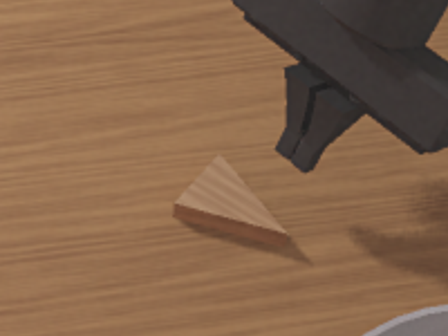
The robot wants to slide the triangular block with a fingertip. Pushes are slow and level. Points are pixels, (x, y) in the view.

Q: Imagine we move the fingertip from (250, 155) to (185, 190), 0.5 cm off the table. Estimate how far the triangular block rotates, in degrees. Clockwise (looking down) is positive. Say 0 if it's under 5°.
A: -53
